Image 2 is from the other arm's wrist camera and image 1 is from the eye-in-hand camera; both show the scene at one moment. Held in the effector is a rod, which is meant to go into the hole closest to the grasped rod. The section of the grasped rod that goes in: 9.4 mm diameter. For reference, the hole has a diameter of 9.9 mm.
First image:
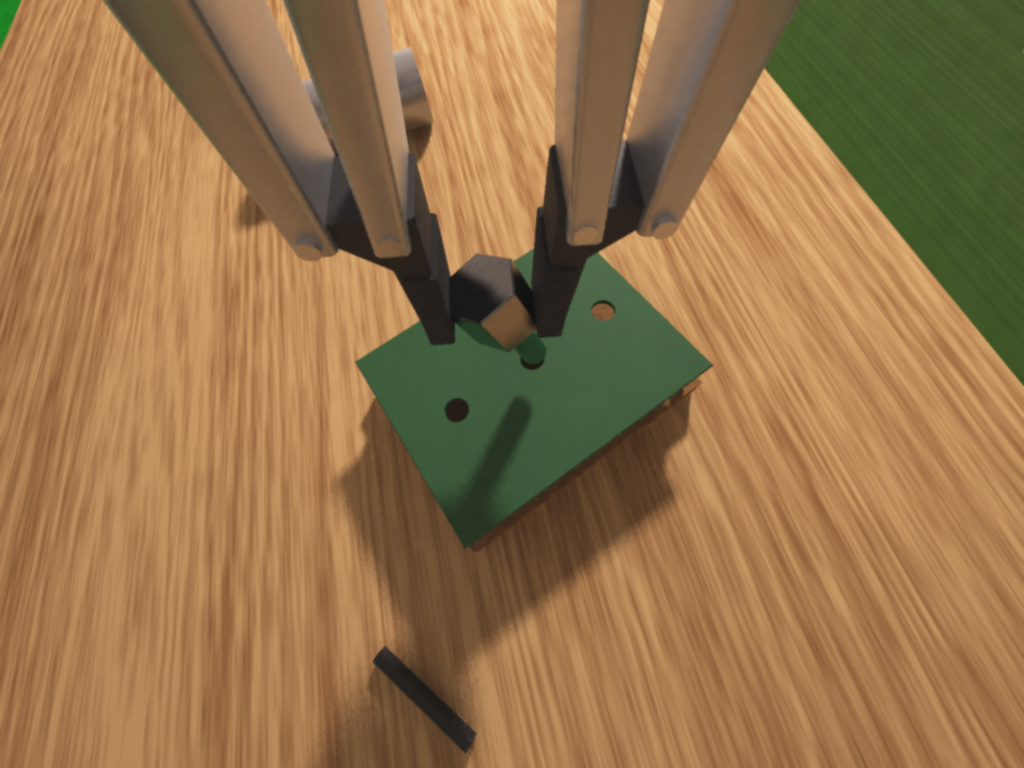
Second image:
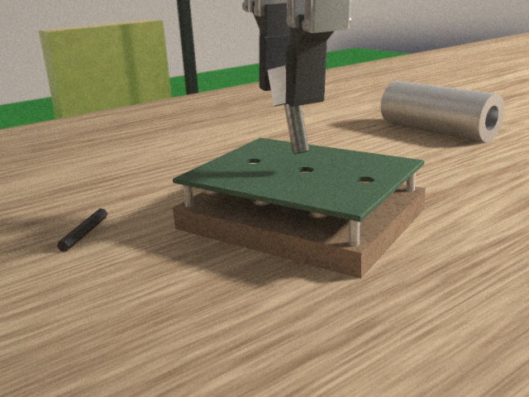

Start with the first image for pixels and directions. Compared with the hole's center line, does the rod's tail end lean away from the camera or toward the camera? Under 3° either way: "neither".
neither

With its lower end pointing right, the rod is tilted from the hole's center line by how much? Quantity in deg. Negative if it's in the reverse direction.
16.4

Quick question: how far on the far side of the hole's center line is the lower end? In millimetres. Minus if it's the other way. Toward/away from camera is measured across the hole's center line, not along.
-3

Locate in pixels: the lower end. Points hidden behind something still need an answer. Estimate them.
(535, 353)

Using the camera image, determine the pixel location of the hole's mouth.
(532, 358)

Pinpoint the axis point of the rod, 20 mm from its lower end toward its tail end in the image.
(515, 330)

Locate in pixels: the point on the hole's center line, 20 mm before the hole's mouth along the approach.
(529, 335)

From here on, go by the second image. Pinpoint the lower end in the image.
(301, 152)

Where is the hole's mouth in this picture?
(305, 169)

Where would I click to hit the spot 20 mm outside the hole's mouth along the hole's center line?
(304, 135)

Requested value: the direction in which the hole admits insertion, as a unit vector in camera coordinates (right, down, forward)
[0.05, 0.93, 0.37]

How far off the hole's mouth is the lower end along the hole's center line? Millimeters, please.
11 mm

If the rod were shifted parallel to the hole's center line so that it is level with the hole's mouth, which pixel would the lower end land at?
(301, 171)

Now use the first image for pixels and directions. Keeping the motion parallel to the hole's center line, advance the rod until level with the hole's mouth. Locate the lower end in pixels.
(536, 365)
